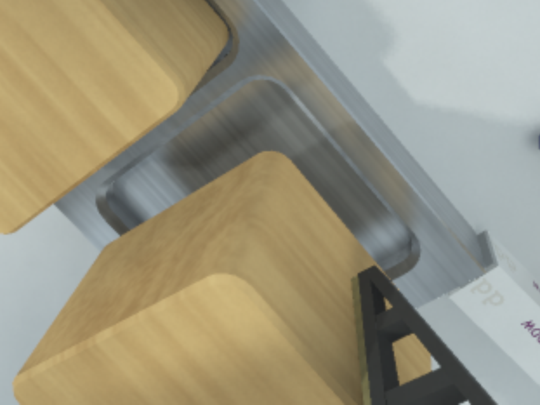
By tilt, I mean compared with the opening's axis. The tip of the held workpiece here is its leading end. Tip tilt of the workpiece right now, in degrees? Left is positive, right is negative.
-2.0°
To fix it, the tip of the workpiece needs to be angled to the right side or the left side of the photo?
It needs to be angled to the left side.
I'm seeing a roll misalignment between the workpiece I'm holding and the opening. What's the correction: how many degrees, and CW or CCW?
1.6° CCW
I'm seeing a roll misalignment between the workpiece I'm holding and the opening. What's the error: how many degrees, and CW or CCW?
1.6° CW
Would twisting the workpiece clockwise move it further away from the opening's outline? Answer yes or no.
Yes
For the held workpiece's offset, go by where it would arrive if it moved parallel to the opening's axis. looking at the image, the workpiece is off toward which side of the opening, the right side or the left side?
the right side
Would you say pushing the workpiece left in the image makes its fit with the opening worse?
No
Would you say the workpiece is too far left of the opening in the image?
No
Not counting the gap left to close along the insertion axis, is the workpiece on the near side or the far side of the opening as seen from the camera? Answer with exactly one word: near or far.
far
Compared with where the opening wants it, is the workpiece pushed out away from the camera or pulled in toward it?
Pushed out
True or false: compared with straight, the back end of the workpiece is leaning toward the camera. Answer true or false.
false
